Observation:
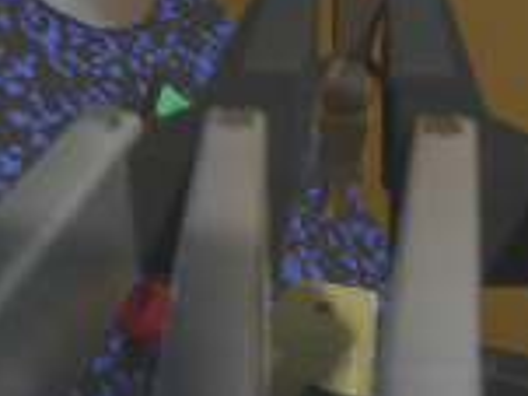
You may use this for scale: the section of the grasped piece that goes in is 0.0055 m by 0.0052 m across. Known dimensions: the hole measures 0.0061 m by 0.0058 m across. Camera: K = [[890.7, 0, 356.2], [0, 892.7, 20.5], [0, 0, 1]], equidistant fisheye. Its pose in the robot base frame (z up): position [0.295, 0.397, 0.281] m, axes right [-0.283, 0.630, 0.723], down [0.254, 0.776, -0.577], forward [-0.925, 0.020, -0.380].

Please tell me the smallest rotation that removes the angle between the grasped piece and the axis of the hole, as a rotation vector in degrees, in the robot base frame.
[9, -14, -14]
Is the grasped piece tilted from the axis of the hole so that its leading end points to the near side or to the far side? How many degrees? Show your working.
If it were straight, the grasped piece would be seen about 62° from end-on
It's seen about 40° from end-on
Its tail end leans 62 - 40 = 22° to the near side, so its leading end points to the far side
Answer: 22° to the far side
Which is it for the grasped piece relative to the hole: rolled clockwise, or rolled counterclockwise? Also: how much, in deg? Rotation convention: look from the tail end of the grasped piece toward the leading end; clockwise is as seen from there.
Unclear from this view: probably between 21° clockwise and 35° counterclockwise. I'd look again from closer, or from another side.
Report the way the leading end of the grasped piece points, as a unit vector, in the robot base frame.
[-0.34, 0.56, -0.76]
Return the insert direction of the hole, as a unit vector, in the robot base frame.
[0.00, 0.72, -0.69]
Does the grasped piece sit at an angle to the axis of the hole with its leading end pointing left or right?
left
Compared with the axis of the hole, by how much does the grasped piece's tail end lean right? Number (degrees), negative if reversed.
3
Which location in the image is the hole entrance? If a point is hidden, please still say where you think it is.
x=324, y=307
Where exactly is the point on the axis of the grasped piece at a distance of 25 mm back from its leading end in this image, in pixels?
x=343, y=119
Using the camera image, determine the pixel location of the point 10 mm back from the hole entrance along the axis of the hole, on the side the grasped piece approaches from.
x=326, y=268
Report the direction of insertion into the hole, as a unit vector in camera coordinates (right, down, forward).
[-0.05, 0.96, 0.28]
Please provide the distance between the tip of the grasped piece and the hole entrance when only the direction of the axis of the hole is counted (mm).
23.4
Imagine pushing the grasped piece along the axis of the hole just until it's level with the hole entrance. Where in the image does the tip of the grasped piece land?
x=328, y=304
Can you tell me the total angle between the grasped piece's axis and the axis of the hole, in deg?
22
